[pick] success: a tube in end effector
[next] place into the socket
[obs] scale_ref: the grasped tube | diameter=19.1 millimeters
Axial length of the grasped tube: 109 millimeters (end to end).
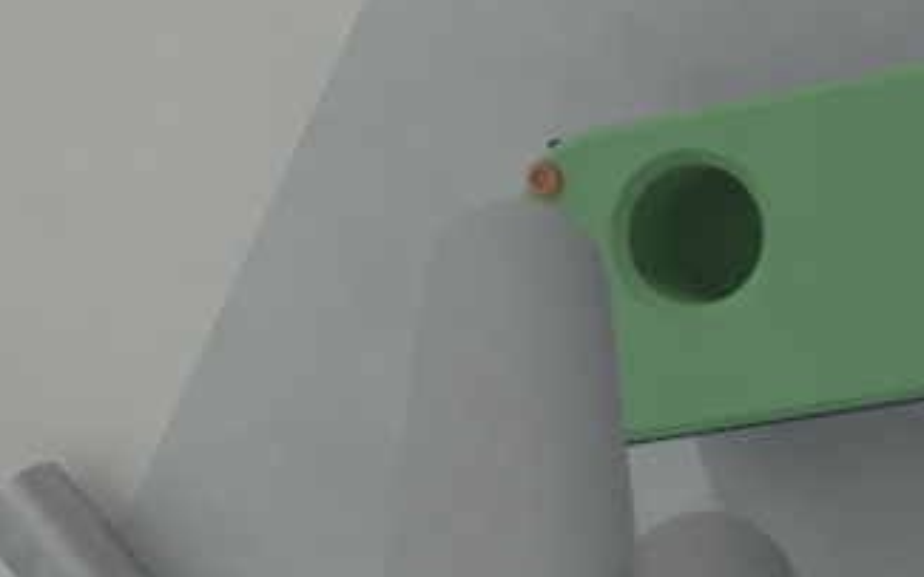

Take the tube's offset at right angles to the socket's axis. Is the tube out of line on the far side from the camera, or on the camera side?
On the camera side, 3.8 mm.

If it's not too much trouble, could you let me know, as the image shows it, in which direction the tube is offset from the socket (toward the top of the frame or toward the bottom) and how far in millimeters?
Toward the bottom of the frame, 4.9 mm

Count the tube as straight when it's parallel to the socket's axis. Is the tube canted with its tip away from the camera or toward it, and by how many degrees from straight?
Tip away from the camera, 19°

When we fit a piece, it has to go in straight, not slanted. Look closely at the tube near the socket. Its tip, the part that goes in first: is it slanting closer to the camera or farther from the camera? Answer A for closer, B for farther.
B

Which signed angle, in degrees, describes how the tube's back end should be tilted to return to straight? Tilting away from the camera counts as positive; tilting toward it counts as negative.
+19°

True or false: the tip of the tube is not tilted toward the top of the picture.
False

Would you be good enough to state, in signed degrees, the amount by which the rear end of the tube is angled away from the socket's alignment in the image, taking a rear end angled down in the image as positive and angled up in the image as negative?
+16°
